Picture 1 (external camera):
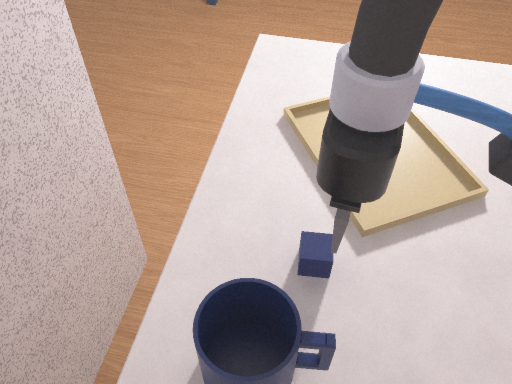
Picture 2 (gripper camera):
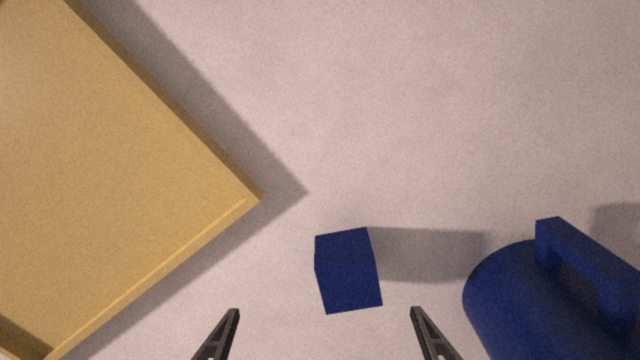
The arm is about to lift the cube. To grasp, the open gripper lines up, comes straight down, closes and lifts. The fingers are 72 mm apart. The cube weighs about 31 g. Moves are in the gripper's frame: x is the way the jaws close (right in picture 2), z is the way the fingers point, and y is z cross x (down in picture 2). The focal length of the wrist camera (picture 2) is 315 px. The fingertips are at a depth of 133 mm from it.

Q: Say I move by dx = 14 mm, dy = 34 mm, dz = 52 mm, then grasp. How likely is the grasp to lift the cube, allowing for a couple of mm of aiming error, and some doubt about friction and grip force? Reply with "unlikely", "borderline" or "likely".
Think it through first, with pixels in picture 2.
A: Open fingertips: (288, 289) and (405, 288)
Their height above the table: 14 mm
Way in: clear.
The fingers overlap it by 18 mm from their tips.
They only catch its edge, so the first finger pushes it aside.
Answer: unlikely

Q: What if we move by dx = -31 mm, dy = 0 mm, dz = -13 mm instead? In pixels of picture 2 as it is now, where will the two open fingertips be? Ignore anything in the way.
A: (152, 339) and (338, 337)
